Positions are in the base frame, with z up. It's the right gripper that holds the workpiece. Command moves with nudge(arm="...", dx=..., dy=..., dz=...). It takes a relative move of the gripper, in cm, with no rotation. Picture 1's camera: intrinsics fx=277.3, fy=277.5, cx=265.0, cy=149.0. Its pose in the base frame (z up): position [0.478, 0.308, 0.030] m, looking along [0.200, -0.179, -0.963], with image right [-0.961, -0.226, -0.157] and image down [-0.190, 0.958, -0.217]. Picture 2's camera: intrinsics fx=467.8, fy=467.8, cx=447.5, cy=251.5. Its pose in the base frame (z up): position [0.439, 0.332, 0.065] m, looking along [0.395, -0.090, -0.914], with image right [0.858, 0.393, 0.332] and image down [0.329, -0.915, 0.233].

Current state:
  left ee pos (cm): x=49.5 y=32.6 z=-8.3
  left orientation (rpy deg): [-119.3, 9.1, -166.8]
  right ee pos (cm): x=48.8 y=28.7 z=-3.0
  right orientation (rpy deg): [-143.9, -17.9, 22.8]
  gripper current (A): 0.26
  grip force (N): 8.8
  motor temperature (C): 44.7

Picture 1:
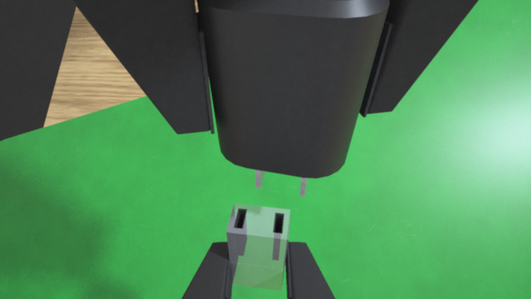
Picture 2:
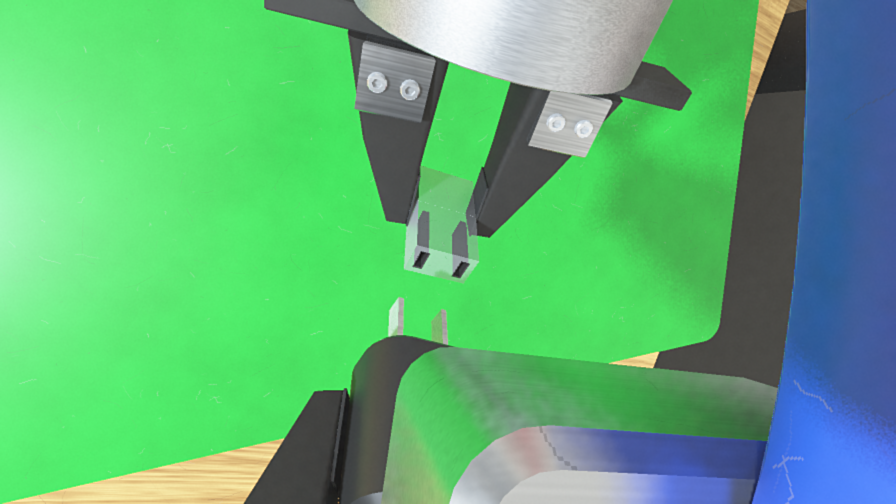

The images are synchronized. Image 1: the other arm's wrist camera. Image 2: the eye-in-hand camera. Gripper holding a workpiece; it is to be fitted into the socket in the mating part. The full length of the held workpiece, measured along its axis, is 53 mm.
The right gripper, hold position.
nudge(arm="right", dx=0.0, dy=0.0, dz=0.0)

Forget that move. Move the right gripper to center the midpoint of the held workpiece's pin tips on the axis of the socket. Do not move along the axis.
nudge(arm="right", dx=0.6, dy=0.2, dz=0.2)
